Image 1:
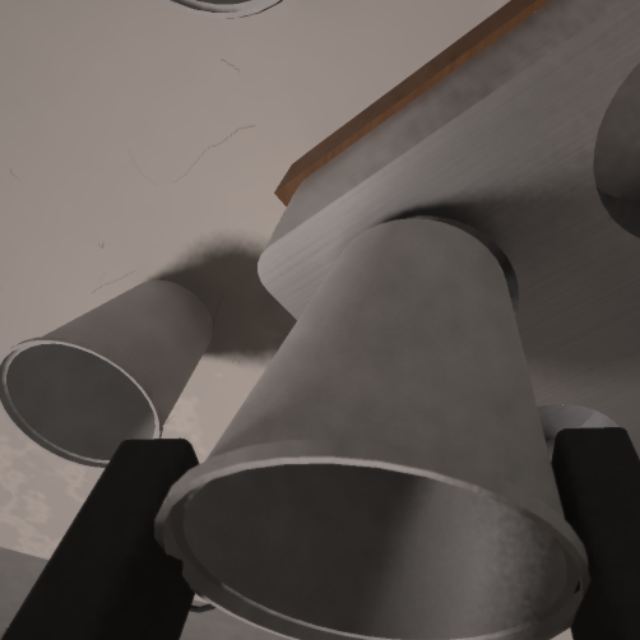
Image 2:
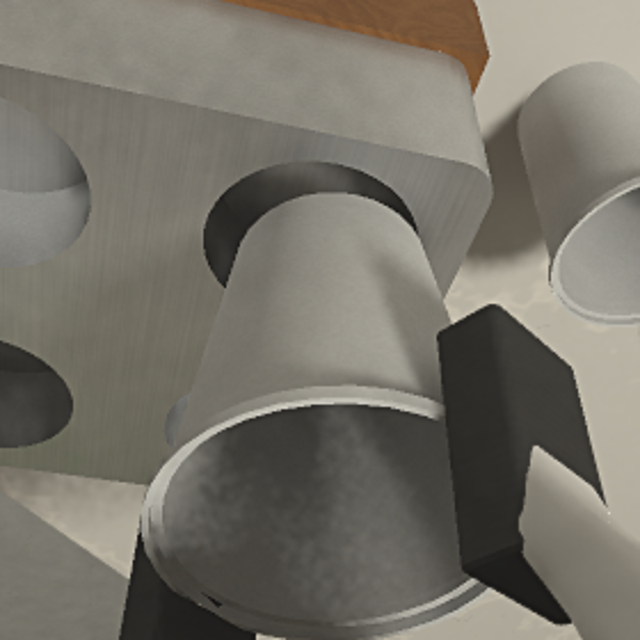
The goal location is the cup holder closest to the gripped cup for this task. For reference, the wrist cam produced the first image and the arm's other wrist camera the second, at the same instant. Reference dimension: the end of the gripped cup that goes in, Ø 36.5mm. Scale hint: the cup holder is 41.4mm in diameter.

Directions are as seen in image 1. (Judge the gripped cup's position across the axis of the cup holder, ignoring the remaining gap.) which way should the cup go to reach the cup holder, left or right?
right
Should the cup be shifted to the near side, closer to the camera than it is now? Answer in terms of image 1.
No
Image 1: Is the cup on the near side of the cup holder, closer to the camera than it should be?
Yes
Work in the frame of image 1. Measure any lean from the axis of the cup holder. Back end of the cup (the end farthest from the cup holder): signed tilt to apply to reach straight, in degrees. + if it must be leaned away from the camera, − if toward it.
-4°
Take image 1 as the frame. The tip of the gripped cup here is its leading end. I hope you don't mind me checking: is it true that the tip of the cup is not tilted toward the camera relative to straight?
No
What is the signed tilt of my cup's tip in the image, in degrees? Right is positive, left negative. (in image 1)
5°
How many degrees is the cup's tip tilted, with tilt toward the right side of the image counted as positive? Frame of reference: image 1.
5°
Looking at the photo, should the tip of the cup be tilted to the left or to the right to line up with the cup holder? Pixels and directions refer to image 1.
To the left.
